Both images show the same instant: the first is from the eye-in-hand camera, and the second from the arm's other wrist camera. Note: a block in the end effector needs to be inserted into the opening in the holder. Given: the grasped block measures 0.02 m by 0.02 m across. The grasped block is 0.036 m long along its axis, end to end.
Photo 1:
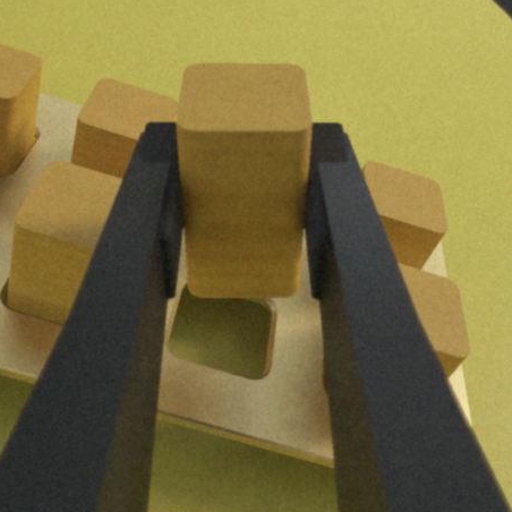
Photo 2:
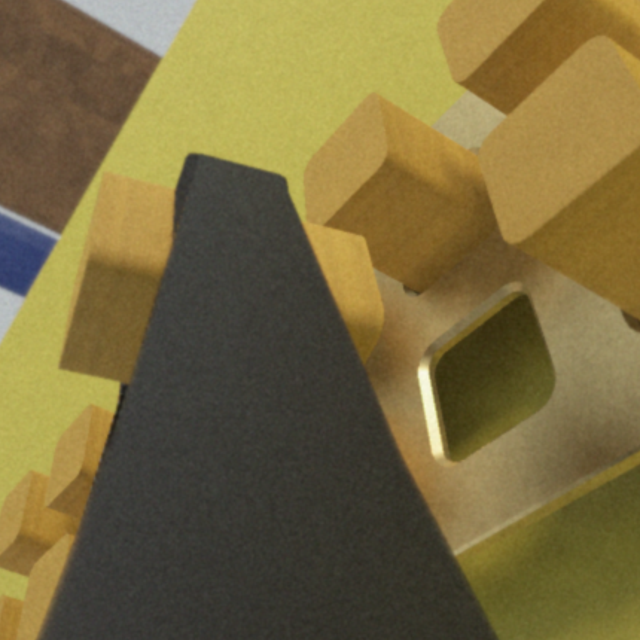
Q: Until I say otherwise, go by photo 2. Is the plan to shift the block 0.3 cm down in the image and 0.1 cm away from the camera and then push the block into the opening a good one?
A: No. That move goes the wrong way. Swing the block's back end 13° up in the image and 9° towards the camera, pivoting on its tip. Roll it 7° clockwise, as seen from its back end. Move the block 0.3 cm up in the image and 0.1 cm away from the camera. Then push it straight in.
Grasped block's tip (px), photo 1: [243, 256]
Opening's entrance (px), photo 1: [223, 323]
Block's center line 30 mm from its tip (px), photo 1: [244, 123]
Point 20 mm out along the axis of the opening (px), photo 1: [250, 261]
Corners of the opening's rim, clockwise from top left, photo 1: [186, 274], [274, 300], [265, 379], [165, 350]
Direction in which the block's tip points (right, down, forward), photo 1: [0.00, 0.81, 0.59]
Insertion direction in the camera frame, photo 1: [-0.28, 0.76, 0.59]
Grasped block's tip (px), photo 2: [343, 329]
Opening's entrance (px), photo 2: [480, 372]
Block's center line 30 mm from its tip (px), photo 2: [124, 278]
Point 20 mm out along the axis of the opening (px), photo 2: [371, 317]
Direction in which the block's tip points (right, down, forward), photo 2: [0.96, 0.23, 0.17]
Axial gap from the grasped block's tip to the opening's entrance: 2.3 cm
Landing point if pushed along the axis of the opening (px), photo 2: [474, 394]
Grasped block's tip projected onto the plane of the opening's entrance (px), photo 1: [212, 331]
